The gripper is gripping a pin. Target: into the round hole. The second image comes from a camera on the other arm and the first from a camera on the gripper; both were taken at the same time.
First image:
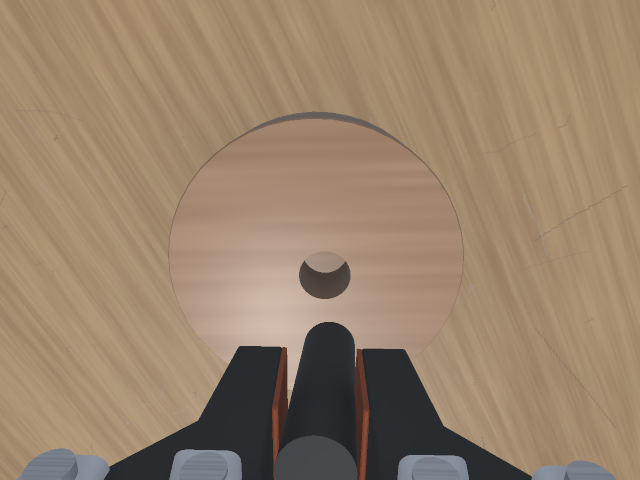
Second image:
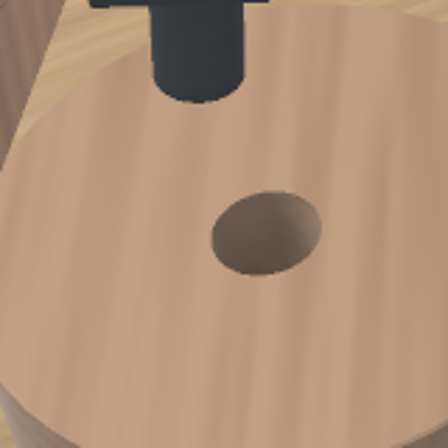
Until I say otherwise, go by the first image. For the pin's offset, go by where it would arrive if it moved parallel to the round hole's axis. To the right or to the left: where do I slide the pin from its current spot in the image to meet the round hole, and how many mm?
To the left, 1.1 mm

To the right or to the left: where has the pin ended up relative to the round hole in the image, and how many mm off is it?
To the right, 1.1 mm

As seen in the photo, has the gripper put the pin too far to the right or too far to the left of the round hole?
It has put it too far to the right.

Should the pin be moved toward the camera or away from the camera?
toward the camera

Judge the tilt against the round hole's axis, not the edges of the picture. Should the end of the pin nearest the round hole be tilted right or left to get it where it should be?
left

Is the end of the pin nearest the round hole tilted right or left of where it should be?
right

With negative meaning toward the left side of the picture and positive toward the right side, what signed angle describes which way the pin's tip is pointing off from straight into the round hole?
+3.0°

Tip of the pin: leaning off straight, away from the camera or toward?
Away

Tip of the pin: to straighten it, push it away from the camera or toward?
Toward

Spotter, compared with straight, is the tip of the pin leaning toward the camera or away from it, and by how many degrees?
Away from the camera, 7.6°
